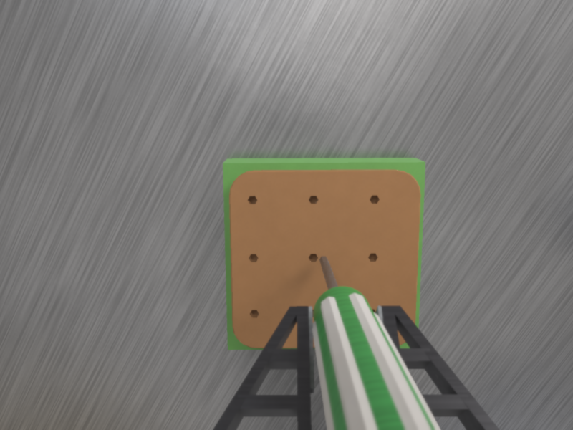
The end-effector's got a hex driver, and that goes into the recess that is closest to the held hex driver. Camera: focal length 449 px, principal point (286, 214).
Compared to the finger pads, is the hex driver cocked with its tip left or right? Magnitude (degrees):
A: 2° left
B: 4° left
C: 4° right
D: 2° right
A
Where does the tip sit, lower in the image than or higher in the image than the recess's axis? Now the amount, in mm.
0.5 mm higher
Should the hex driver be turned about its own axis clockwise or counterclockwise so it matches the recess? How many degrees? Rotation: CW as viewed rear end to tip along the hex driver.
Hard to tell from this view: probably between 21° clockwise and 9° counterclockwise. A closer look or another angle would help.
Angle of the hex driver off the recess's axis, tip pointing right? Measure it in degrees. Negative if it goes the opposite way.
0
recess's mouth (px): (313, 257)
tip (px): (323, 259)
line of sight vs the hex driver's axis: 15°
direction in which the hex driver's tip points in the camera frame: [0.00, -0.15, 0.99]
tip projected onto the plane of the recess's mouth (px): (322, 256)
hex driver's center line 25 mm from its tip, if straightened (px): (330, 278)
